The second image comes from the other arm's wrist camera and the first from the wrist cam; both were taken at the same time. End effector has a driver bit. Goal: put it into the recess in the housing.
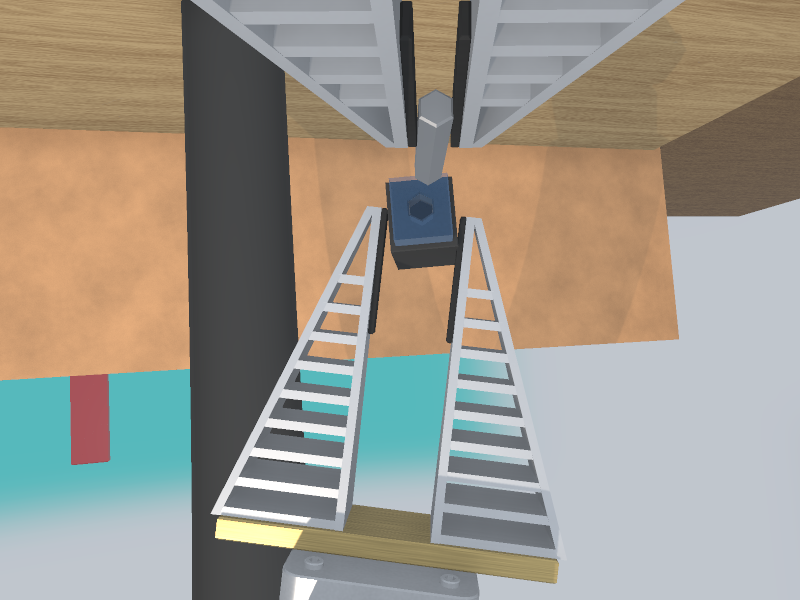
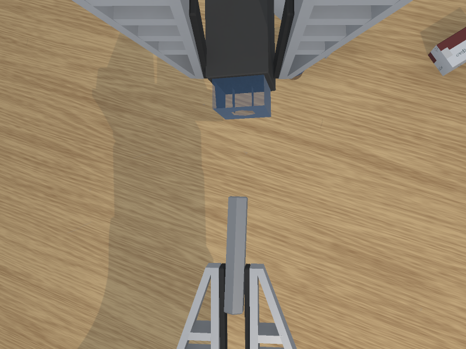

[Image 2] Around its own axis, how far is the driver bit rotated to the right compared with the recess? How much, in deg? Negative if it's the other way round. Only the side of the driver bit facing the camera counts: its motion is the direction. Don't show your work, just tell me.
4
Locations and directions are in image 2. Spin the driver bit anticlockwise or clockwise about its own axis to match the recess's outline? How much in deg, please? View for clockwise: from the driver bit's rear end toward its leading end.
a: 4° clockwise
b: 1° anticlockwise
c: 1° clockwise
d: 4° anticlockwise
d
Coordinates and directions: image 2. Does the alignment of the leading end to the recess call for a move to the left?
No
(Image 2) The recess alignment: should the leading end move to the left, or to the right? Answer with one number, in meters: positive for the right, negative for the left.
0.0019
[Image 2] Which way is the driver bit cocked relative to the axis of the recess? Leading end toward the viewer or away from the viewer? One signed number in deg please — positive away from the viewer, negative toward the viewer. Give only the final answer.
0
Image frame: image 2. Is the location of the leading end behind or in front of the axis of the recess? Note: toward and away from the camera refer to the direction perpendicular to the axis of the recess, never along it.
Behind
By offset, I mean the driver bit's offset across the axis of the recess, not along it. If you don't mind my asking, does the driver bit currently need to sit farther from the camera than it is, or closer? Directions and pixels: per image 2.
closer
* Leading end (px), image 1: (427, 171)
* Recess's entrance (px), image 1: (420, 206)
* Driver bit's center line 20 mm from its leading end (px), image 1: (431, 139)
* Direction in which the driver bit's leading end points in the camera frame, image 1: [0.00, 0.09, 1.00]
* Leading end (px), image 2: (238, 196)
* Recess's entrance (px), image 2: (243, 113)
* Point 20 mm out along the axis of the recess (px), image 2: (244, 178)
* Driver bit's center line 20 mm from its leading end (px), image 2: (235, 262)
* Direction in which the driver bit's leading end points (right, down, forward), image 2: [0.04, -1.00, 0.05]
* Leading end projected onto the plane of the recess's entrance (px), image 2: (237, 114)
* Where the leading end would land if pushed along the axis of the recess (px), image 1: (429, 200)
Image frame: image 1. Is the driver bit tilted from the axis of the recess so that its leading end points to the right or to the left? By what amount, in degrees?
3° left
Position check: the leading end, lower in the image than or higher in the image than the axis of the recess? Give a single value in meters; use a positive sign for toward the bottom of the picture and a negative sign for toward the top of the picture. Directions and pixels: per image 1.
-0.0016
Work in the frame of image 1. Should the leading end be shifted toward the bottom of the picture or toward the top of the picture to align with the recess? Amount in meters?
0.0016 m down
